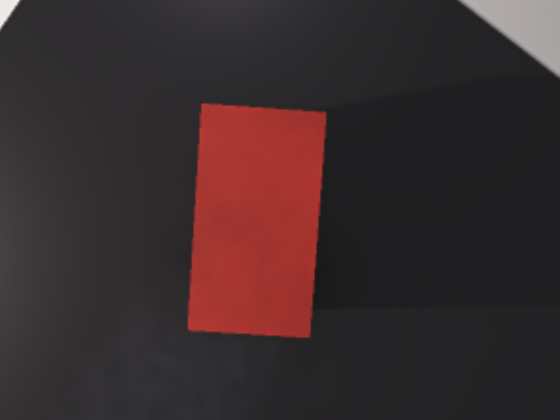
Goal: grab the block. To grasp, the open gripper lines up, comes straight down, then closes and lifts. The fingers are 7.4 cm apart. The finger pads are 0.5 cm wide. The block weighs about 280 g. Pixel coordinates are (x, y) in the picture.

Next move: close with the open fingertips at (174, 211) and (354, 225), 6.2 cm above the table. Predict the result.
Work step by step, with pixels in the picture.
Way in: clear.
The fingers overlap it by 0.9 cm from their tips.
Width at the pads: 4.8 cm
Once gripped, the pads press on it head-on.
Weight: about 280 g
Center of mass: (255, 221), 0.2 cm horizontally from the middle of where it's gripped
The pads can hold that.
Answer: It's held firmly, and lifts cleanly.
